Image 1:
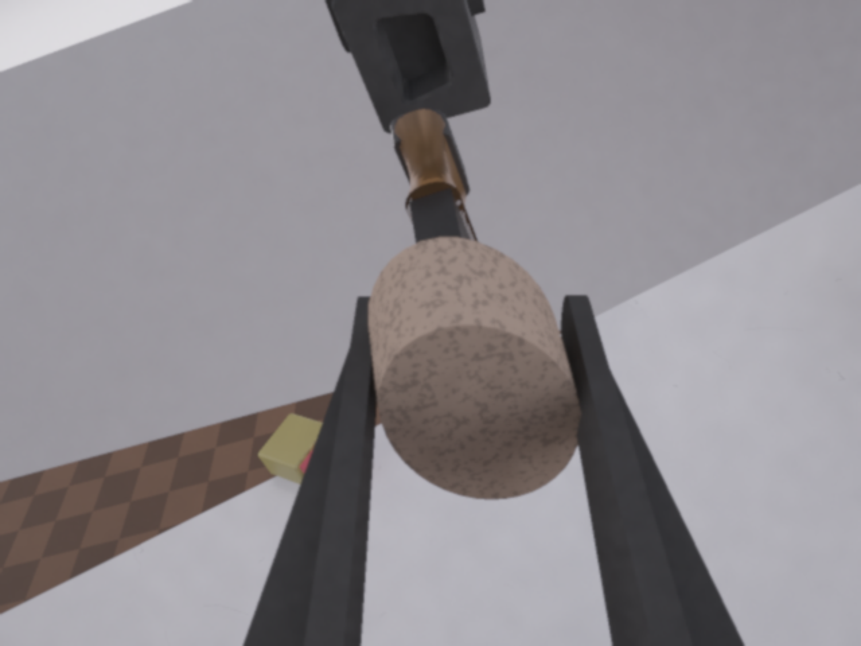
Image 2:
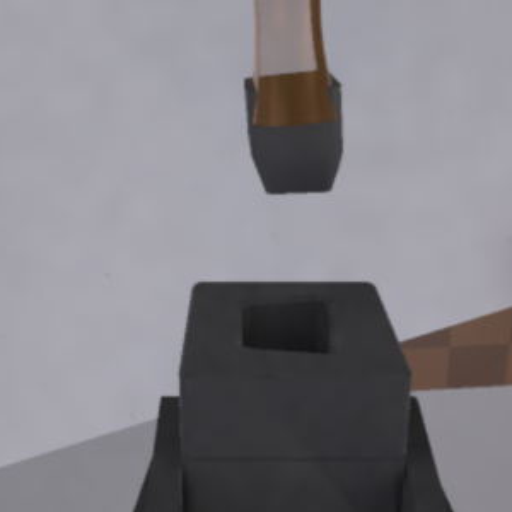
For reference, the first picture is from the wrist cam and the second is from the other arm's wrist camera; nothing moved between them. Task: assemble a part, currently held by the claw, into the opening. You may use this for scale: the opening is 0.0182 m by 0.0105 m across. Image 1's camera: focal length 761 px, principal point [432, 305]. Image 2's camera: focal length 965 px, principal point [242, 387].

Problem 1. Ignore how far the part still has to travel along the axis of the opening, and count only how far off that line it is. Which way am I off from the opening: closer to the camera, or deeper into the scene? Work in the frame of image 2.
Deeper into the scene.
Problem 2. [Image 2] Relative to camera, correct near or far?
Near
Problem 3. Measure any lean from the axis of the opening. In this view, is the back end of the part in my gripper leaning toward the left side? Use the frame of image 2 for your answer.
Yes
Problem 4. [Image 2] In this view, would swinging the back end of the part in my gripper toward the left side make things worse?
Yes
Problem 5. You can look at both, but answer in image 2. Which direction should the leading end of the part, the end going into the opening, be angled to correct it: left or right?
left
